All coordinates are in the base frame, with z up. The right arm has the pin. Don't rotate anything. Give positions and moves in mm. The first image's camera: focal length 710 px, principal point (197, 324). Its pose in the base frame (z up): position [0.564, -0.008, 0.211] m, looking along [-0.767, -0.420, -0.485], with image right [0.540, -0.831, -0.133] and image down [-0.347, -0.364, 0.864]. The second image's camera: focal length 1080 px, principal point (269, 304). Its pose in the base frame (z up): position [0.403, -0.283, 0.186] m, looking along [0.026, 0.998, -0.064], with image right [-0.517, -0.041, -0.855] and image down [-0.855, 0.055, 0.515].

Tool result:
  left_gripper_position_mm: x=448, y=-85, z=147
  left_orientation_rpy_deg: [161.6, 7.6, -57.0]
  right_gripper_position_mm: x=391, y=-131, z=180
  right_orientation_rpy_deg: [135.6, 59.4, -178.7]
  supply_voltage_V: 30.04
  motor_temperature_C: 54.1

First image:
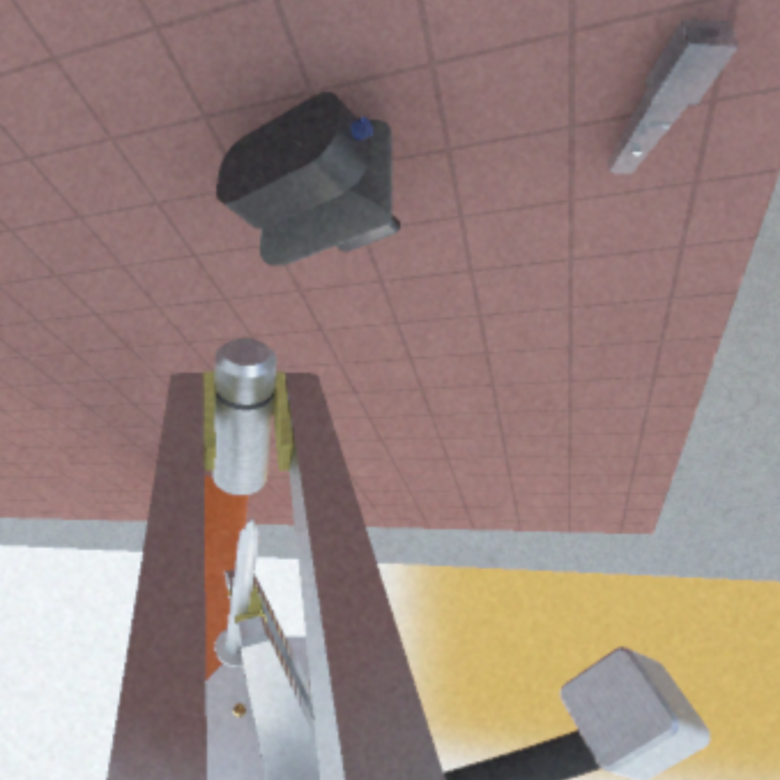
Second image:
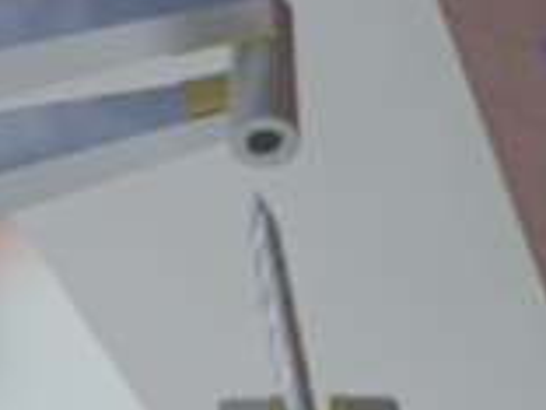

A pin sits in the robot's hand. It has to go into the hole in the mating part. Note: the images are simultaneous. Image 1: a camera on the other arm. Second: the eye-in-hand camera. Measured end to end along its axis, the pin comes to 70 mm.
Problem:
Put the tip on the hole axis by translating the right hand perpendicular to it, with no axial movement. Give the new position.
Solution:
x=389, y=-128, z=179
